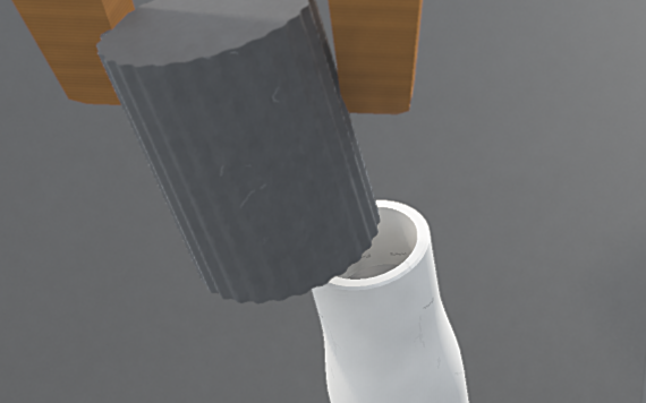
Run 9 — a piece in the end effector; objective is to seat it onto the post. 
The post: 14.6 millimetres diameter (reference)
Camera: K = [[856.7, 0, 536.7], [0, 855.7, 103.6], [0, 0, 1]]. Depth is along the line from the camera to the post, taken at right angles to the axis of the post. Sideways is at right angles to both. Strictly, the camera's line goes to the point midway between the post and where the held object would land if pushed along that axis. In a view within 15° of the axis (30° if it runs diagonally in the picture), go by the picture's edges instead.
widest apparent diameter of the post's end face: 129 px
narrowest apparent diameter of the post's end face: 85 px
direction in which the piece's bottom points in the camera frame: [0.14, 0.85, 0.51]
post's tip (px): (366, 241)
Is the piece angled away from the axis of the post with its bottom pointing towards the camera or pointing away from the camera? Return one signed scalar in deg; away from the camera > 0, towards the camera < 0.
-6
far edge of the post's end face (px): (354, 202)
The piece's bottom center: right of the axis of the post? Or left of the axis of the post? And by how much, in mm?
left, 8 mm
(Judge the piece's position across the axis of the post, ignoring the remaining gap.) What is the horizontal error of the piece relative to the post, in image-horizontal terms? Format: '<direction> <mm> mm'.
left 8 mm
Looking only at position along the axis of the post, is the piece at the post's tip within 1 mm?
no
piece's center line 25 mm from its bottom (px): (213, 29)
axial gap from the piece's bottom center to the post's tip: 6 mm
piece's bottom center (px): (291, 238)
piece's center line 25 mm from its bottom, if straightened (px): (232, 37)
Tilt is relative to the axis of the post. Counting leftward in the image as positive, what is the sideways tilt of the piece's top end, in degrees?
4°
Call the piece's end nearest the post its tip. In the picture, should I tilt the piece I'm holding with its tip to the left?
Yes
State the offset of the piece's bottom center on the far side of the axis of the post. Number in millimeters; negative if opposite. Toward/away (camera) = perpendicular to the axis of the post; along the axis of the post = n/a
-3
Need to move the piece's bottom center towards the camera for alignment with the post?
no
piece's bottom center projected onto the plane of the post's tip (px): (302, 278)
